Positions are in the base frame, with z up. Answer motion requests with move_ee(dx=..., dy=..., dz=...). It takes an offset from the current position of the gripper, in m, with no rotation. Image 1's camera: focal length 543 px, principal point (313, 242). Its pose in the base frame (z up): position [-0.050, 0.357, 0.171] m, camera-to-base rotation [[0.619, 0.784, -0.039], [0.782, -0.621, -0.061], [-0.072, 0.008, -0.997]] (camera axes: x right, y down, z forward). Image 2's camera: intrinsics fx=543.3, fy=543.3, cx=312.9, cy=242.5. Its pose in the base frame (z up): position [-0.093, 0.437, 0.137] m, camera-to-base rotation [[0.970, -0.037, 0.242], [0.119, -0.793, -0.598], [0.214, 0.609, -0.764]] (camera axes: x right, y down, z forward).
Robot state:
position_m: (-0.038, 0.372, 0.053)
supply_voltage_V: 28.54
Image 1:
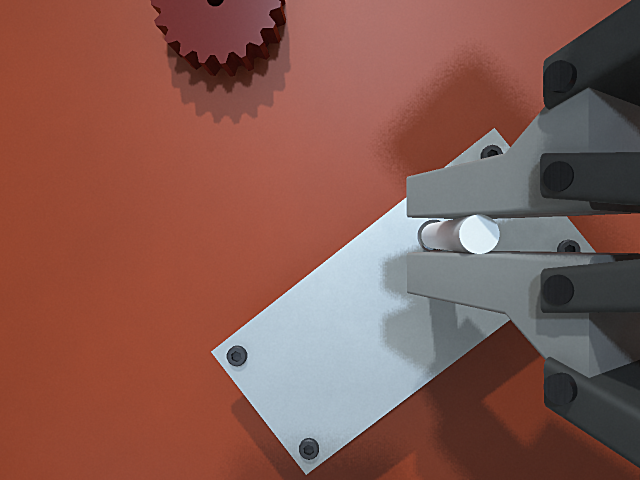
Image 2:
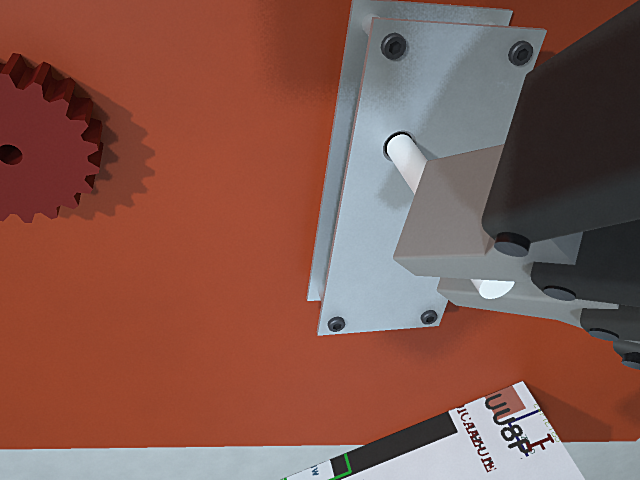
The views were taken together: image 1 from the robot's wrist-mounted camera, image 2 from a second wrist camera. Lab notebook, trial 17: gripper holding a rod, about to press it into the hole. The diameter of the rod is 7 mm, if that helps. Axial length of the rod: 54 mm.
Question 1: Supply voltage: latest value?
28.54 V
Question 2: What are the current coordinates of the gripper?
(-0.038, 0.372, 0.053)
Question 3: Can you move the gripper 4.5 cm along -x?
move_ee(dx=-0.045, dy=0.000, dz=0.000)
